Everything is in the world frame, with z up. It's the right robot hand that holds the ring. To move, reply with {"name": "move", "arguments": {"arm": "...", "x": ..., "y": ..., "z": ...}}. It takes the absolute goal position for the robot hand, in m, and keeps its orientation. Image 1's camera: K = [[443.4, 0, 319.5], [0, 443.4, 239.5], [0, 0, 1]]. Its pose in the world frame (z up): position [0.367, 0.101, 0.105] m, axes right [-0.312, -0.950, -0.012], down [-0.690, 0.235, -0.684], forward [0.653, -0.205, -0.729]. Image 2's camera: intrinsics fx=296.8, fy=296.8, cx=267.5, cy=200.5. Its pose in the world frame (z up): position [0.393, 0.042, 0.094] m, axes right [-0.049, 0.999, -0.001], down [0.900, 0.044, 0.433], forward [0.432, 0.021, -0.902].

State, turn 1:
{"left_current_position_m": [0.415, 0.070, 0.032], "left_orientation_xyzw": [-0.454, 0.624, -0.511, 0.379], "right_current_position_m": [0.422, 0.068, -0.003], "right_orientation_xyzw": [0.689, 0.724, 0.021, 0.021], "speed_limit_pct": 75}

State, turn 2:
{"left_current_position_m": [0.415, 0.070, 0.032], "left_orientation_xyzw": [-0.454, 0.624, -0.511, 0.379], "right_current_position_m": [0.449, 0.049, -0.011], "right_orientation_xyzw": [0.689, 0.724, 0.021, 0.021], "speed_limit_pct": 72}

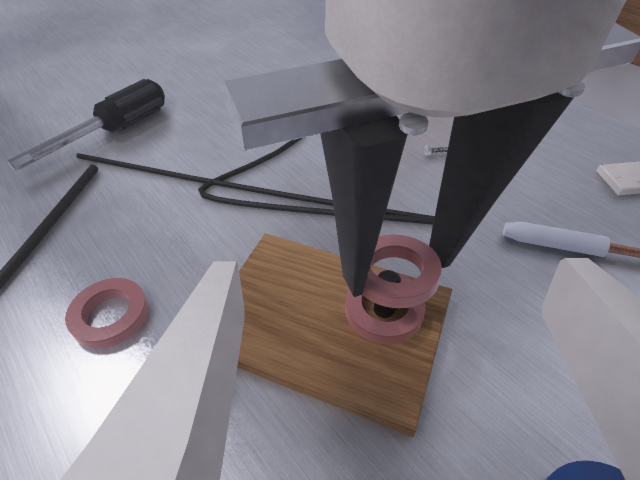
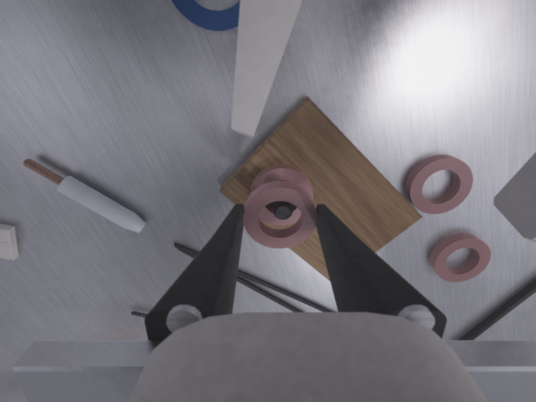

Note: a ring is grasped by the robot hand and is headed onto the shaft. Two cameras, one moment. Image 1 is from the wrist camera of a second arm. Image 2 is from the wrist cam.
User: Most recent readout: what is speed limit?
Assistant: 72%
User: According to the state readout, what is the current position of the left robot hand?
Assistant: [0.415, 0.070, 0.032]
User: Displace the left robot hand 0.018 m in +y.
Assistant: {"name": "move", "arguments": {"arm": "left", "x": 0.415, "y": 0.088, "z": 0.032}}
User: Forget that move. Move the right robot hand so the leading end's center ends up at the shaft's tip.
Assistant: {"name": "move", "arguments": {"arm": "right", "x": 0.450, "y": 0.051, "z": -0.012}}
